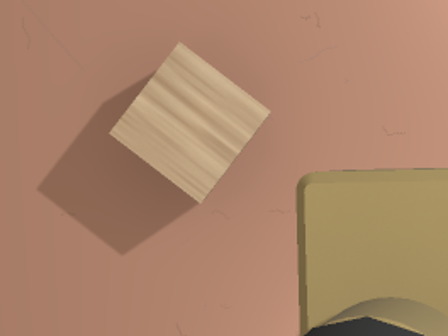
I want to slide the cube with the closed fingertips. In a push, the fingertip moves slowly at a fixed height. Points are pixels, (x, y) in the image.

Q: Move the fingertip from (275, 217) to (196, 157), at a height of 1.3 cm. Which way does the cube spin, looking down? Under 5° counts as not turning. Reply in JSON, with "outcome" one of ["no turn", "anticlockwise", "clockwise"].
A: {"outcome": "clockwise"}

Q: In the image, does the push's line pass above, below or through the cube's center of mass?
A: Below it
